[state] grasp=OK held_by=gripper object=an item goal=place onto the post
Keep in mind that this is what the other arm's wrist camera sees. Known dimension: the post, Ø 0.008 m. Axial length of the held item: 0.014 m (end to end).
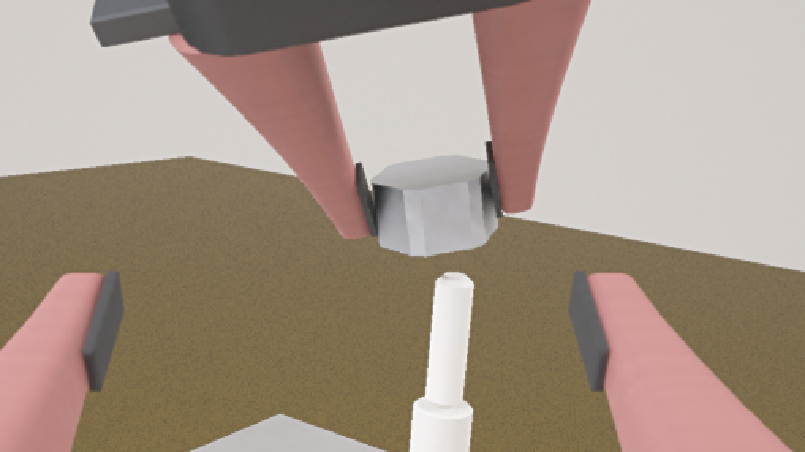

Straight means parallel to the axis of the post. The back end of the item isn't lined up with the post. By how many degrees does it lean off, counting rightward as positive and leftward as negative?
-11°
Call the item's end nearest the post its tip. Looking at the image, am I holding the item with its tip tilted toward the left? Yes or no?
No
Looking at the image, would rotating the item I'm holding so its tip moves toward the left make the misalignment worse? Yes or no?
No
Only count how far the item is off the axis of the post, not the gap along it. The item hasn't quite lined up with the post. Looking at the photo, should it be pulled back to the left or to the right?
It should be pulled back to the right.
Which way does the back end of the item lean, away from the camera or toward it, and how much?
Toward the camera, 7 degrees.
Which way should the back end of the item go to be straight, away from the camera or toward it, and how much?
Away from the camera, 7 degrees.
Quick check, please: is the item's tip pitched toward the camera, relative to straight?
No
